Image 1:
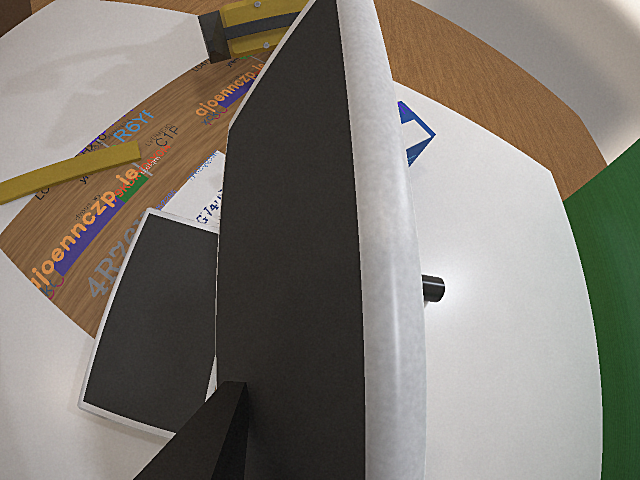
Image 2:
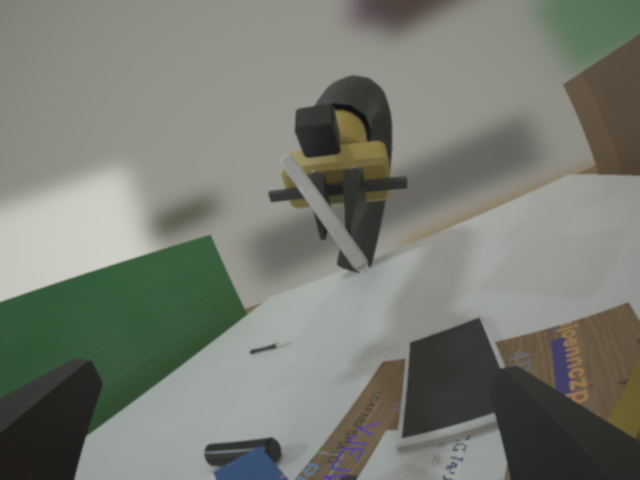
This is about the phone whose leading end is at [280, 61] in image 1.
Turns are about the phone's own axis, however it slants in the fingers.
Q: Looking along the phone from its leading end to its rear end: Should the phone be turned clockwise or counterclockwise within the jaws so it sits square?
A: Clockwise
